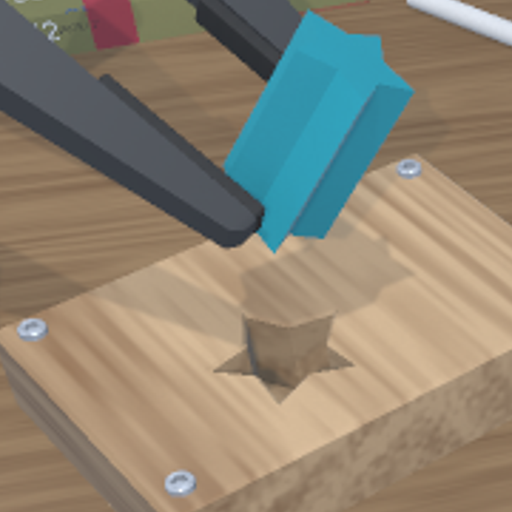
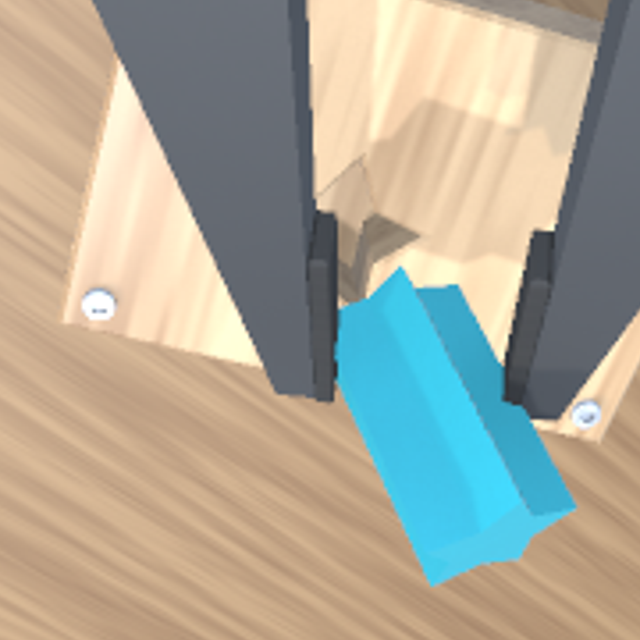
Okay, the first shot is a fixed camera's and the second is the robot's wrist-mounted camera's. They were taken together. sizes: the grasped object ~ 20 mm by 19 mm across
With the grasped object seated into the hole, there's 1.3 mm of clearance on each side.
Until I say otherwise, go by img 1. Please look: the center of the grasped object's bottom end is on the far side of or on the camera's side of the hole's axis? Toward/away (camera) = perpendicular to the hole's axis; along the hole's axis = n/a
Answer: Far side

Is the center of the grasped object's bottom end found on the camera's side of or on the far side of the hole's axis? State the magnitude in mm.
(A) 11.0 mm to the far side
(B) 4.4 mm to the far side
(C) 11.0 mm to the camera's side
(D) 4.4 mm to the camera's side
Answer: B

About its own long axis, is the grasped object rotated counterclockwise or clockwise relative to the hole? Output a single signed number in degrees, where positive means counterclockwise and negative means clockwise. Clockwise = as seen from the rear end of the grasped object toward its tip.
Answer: 13.2

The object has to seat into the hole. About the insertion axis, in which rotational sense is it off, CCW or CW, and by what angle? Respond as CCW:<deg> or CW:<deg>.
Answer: CCW:13.2

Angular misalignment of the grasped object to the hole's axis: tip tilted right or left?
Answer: Left

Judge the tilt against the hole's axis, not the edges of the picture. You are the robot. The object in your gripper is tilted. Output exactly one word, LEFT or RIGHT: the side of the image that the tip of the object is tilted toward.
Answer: LEFT
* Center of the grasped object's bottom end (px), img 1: (265, 210)
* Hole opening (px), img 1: (285, 351)
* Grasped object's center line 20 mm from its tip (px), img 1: (315, 122)
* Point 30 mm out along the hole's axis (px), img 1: (256, 210)
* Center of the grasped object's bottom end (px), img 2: (383, 315)
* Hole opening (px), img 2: (334, 242)
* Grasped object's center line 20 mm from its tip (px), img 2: (447, 444)
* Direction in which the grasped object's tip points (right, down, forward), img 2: [-0.37, -0.82, 0.44]
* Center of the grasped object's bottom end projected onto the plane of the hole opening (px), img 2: (361, 227)
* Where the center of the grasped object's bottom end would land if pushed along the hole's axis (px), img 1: (290, 334)
